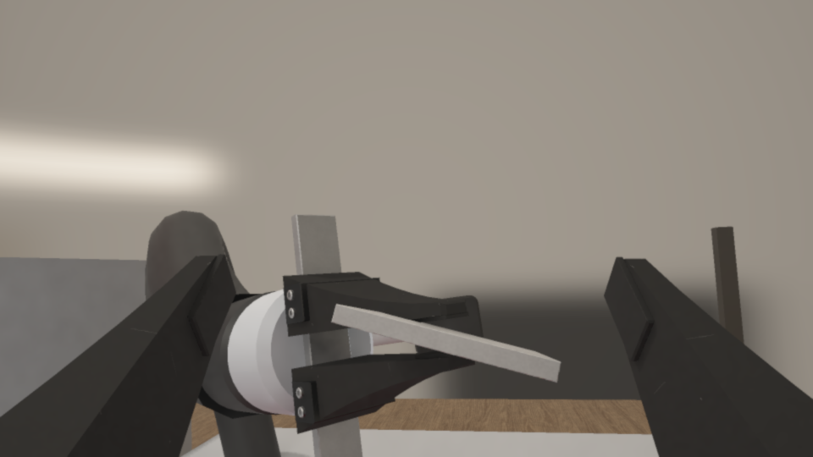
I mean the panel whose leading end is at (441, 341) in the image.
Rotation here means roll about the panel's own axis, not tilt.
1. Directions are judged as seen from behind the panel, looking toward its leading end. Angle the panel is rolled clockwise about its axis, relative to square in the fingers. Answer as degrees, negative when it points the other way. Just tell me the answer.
-21.8
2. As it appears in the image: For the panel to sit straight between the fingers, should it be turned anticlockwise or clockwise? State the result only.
anticlockwise
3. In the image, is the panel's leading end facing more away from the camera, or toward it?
toward
